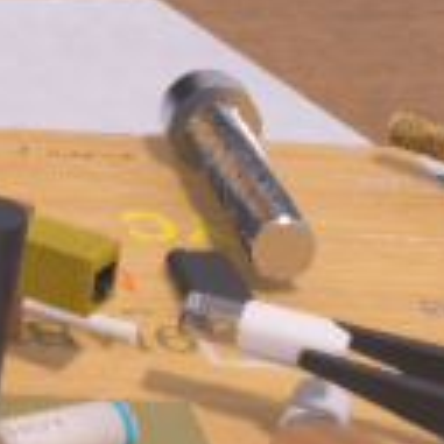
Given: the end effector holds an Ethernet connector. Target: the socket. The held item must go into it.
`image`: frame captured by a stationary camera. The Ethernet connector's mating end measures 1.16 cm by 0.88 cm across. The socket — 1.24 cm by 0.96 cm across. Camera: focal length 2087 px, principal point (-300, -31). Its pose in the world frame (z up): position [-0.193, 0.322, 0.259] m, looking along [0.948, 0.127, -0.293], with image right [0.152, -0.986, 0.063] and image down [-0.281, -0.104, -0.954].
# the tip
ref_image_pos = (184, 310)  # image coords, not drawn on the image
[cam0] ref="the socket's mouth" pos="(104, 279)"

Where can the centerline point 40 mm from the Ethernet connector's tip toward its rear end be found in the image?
(342, 352)
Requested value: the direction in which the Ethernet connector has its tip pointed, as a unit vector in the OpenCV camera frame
[-0.89, -0.19, 0.41]
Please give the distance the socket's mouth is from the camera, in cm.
56.0 cm
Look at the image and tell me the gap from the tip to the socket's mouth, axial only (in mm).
21 mm
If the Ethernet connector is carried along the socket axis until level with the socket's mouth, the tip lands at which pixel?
(108, 285)
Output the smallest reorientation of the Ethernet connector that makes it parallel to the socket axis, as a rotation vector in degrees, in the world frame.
[0, 0, -9]
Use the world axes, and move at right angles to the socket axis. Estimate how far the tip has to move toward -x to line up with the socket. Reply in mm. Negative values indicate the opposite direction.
3
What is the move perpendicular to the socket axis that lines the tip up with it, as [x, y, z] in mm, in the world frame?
[-2.9, 1.5, 2.9]
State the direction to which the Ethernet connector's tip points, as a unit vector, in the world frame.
[0.31, 0.95, 0.00]
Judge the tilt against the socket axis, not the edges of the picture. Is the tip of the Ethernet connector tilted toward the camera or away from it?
toward
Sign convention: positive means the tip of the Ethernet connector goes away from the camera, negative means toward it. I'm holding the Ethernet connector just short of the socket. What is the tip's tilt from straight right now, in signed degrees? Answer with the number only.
-8.2
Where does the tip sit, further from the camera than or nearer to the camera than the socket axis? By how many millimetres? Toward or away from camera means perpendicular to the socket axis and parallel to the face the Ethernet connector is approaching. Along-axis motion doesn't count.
Hard to tell from this view: somewhere between 3 mm nearer and 9 mm further. A closer look or another angle would help.
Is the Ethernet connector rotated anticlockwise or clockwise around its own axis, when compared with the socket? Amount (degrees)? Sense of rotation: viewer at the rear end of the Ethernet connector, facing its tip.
Hard to tell from this view: somewhere between 15.0° clockwise and 22.0° anticlockwise. I'd look again from closer, or from another side.
